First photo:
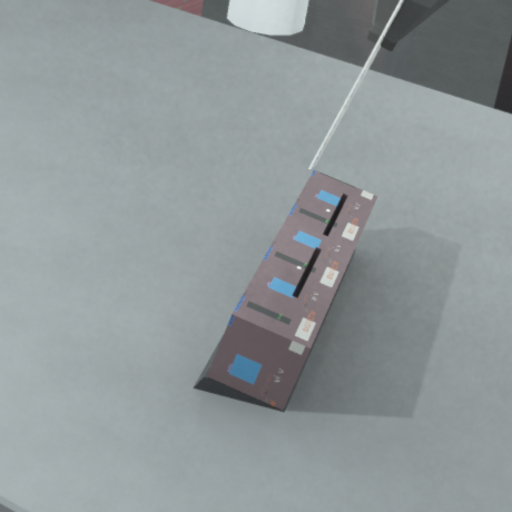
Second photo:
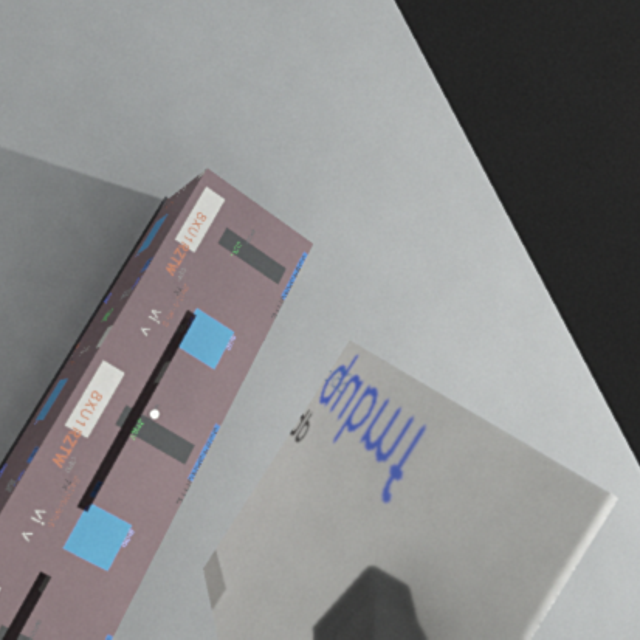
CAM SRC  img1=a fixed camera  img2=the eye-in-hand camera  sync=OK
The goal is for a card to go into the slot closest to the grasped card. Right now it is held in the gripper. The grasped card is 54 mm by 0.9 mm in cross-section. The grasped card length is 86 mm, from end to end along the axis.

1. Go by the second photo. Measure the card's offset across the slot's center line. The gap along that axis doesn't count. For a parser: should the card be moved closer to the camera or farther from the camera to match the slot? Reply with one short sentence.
It should be moved closer to the camera.
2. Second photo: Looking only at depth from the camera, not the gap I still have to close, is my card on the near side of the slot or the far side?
It's on the far side.
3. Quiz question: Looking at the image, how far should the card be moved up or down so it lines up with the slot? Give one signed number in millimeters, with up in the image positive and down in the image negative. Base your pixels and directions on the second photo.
+9.8 mm
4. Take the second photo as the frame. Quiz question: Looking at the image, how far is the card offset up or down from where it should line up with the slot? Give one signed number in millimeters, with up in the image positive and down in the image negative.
-9.8 mm
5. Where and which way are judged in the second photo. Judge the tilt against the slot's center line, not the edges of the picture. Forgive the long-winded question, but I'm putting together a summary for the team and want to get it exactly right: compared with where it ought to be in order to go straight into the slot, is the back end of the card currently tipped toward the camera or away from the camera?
Toward
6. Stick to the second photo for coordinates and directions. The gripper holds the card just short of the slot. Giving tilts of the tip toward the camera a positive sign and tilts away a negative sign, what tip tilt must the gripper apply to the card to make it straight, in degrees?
+14°
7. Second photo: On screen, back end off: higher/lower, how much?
Lower, 16°
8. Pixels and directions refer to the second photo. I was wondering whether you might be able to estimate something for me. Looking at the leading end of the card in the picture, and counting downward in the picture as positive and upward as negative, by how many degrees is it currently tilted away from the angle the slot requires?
-16°
